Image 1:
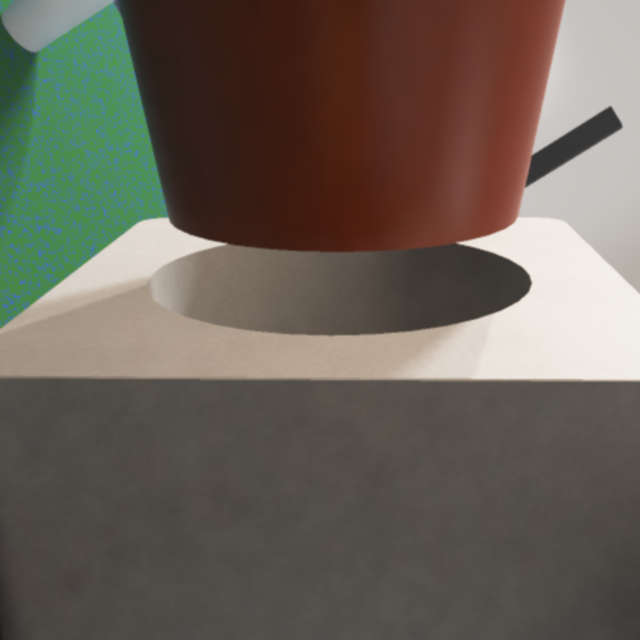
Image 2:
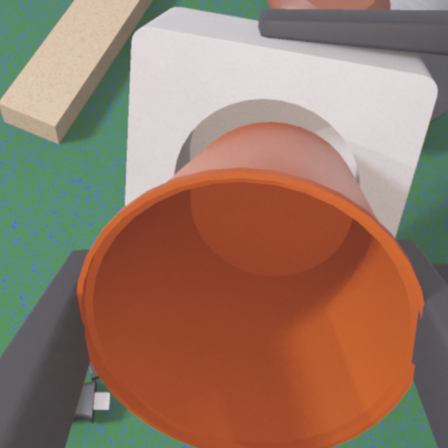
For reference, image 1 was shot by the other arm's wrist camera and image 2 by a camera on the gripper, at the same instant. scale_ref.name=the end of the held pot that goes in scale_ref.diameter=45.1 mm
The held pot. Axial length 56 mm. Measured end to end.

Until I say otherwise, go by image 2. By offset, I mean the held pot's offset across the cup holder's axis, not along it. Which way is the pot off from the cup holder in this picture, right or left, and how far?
Right, 2 mm
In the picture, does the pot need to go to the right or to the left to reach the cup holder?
It needs to go to the left.
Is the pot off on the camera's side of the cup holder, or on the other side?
the camera's side
